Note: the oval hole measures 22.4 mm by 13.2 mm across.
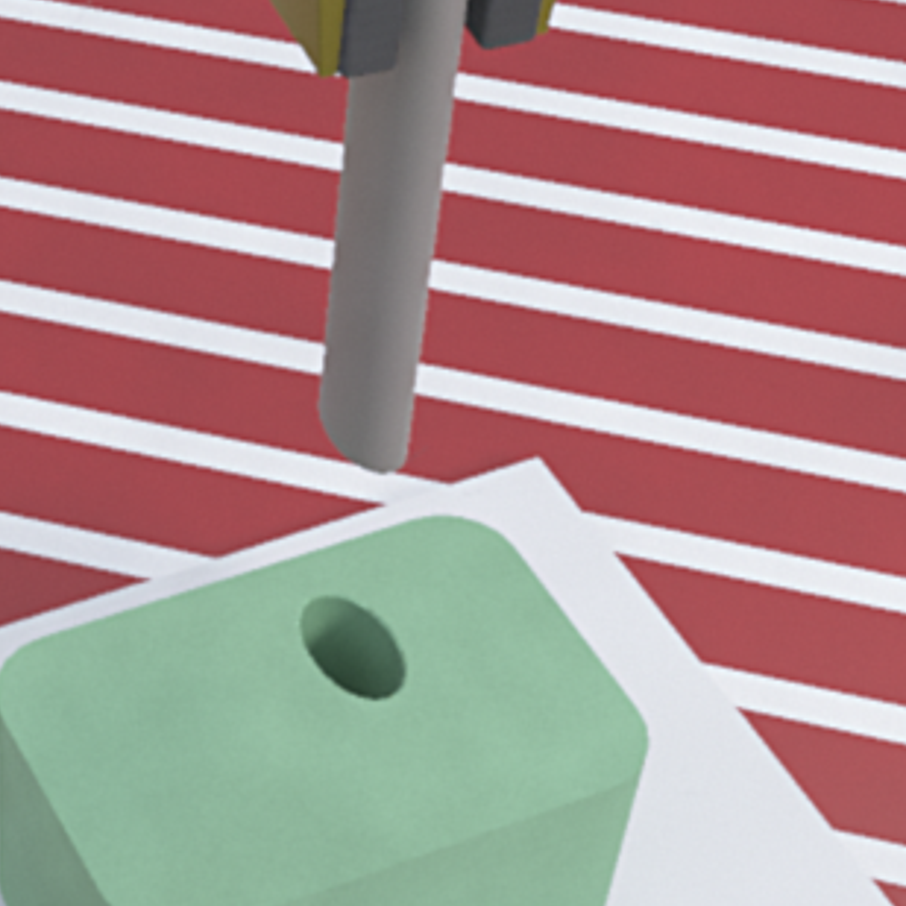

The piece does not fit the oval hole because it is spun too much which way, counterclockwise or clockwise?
clockwise

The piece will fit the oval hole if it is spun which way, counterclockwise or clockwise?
counterclockwise

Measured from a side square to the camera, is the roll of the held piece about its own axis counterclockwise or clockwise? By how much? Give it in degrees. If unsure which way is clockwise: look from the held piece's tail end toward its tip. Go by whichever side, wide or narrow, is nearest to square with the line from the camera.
27 deg counterclockwise

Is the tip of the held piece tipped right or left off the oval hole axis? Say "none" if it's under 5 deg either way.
none

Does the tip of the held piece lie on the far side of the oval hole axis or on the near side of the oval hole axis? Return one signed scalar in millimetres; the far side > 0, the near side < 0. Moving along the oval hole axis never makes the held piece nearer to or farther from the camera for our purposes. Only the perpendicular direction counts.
3.4

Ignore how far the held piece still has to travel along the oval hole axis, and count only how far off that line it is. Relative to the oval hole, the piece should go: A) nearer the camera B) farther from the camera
A
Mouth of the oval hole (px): x=351, y=645
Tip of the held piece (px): x=362, y=430
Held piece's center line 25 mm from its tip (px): x=377, y=290
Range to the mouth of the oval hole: 41.1 cm
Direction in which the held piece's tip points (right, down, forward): [0.02, 0.62, 0.78]
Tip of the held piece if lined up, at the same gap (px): x=378, y=448
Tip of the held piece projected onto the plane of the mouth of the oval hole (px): x=337, y=626
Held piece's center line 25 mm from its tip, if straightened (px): x=380, y=290
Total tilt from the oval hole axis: 1 deg
